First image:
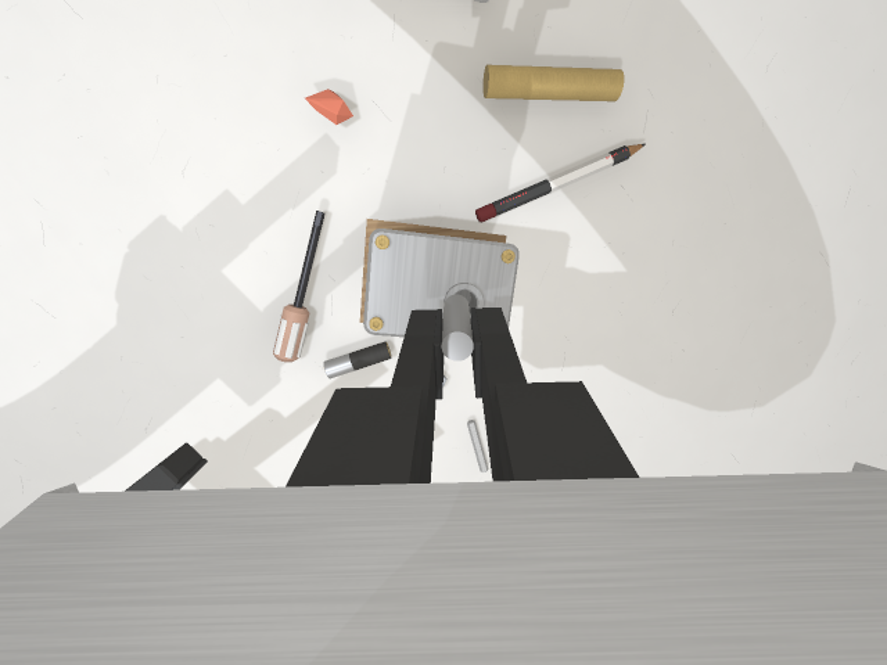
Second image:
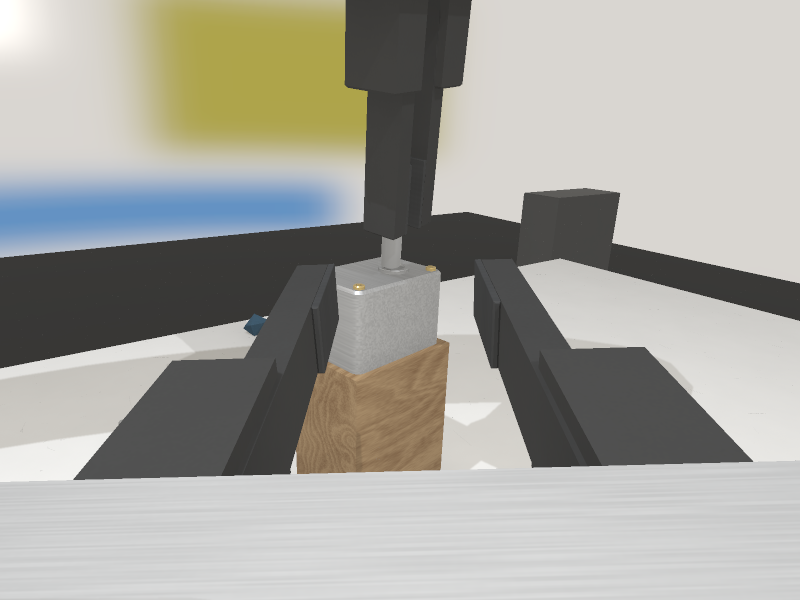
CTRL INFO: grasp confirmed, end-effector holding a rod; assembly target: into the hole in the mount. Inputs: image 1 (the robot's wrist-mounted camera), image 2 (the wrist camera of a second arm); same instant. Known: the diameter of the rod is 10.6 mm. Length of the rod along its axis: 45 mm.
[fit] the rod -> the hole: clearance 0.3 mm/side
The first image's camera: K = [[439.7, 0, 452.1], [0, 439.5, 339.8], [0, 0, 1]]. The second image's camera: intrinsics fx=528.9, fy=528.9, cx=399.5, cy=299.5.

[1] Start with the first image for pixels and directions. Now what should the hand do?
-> Tilt the rod's tail end 7° to the right and 8° toward the top of the picture, pivoting on its tip. Shift the rod 4.0 mm to the right and 0.8 mm toward the top of the picture. Then push it straight in.
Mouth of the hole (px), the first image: [464, 303]
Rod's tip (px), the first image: [456, 306]
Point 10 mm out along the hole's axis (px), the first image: [468, 307]
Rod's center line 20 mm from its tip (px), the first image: [456, 321]
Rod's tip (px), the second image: [390, 264]
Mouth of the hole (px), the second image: [393, 266]
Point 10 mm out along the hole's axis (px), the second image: [394, 248]
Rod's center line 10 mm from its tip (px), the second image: [391, 247]
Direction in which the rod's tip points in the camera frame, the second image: [-0.06, 0.87, 0.49]
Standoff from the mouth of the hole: 2.3 mm
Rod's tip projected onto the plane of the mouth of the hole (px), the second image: [390, 268]
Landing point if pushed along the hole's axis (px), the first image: [455, 305]

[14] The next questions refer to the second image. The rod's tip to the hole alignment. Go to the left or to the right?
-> Right

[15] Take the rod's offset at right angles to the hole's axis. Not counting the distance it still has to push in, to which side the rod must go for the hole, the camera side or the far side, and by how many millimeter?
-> To the far side, 3.7 mm.

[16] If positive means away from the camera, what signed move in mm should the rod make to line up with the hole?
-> +3.7 mm
